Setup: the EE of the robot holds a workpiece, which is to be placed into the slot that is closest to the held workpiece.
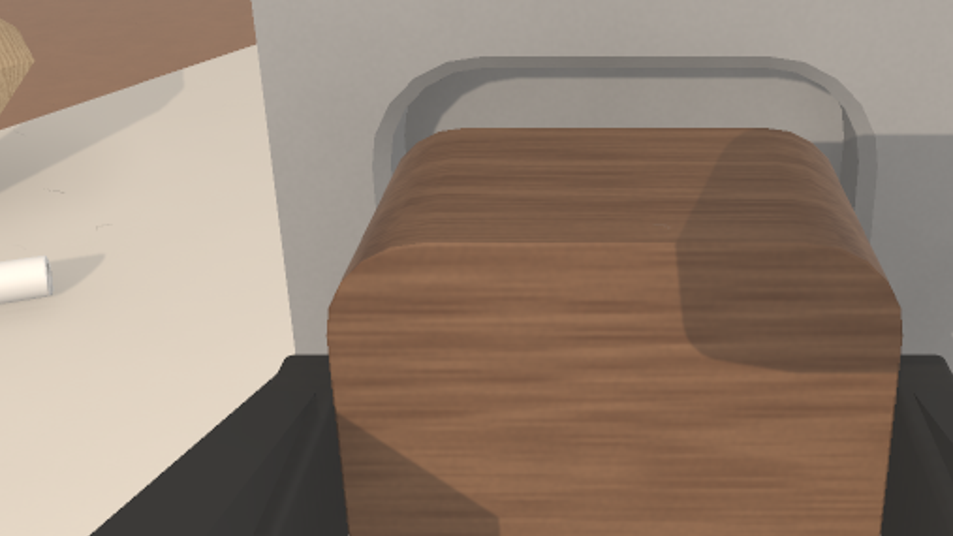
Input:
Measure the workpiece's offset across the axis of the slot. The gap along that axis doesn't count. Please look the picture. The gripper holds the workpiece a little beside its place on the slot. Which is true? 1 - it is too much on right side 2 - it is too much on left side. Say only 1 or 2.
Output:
2
